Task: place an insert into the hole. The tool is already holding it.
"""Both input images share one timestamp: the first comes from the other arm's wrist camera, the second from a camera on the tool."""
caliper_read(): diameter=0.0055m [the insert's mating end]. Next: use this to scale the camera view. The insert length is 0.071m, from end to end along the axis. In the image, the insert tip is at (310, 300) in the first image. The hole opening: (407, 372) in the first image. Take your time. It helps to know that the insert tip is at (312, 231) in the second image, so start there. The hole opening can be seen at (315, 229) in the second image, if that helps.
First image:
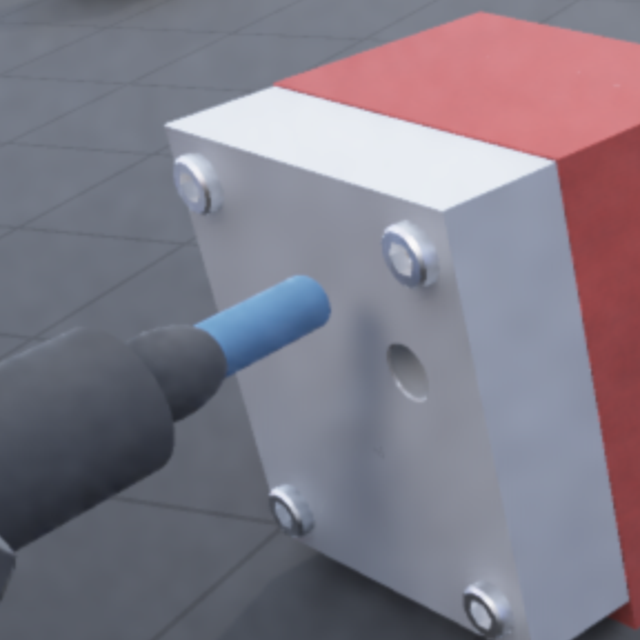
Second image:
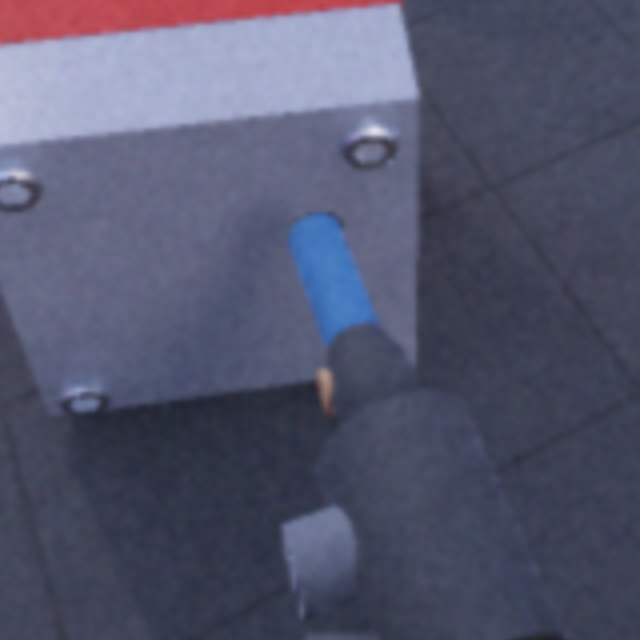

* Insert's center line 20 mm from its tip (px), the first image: (151, 382)
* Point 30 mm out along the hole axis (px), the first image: (151, 500)
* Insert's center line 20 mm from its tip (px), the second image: (376, 399)
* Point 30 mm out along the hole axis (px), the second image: (344, 491)
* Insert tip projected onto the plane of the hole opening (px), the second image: (305, 165)
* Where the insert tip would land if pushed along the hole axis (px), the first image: (381, 268)
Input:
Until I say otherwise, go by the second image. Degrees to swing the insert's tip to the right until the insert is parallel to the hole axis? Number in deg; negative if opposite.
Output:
12
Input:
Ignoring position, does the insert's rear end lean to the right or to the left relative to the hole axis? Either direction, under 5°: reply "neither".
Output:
Right
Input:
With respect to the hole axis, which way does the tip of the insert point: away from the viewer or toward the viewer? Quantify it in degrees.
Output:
3° away
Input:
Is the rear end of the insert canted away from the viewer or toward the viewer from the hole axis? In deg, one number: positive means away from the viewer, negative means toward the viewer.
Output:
-3
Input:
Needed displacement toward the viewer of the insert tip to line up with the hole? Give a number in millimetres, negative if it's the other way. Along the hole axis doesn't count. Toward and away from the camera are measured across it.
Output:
-11.7
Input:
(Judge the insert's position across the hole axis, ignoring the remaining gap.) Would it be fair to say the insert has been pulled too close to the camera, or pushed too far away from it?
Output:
pulled
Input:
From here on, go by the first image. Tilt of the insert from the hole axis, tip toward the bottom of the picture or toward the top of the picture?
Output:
Up
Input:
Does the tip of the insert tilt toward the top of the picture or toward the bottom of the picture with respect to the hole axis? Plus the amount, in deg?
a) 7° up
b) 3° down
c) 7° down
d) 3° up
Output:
d
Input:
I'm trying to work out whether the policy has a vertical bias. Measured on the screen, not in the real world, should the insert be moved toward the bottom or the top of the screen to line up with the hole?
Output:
Bottom
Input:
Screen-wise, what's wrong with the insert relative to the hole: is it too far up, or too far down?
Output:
It's too far up on the screen.
